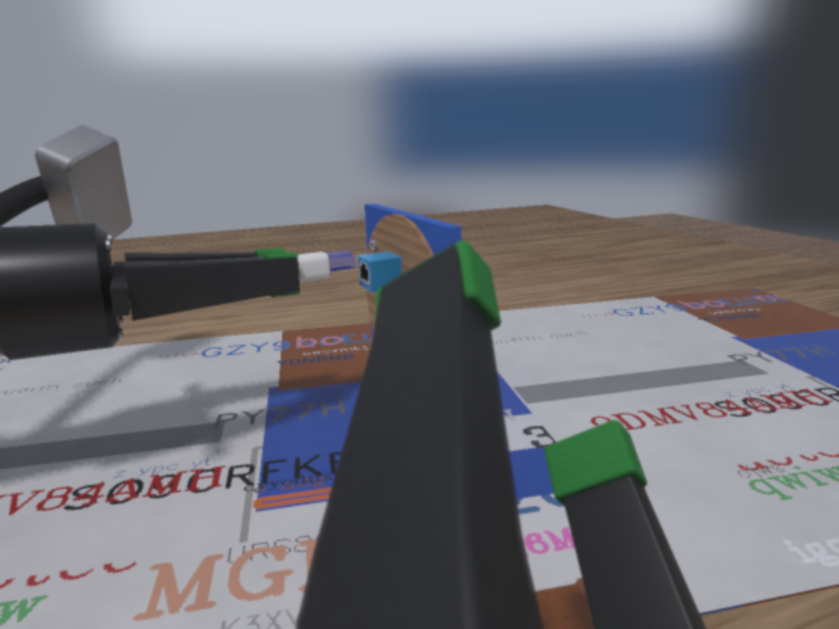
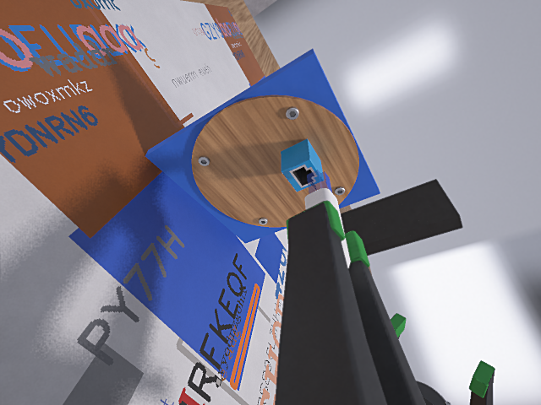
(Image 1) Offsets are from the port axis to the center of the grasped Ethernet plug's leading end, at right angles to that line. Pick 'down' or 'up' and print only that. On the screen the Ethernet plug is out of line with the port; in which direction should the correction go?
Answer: down

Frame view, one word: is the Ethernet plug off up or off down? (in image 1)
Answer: up

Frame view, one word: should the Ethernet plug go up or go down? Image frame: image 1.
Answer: down

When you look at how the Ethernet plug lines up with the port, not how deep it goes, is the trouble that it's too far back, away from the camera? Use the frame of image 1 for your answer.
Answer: No

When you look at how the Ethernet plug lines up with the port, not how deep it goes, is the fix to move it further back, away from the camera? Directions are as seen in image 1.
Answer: Yes

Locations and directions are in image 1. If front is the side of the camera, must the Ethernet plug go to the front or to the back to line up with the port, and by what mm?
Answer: To the back, 1.8 mm.
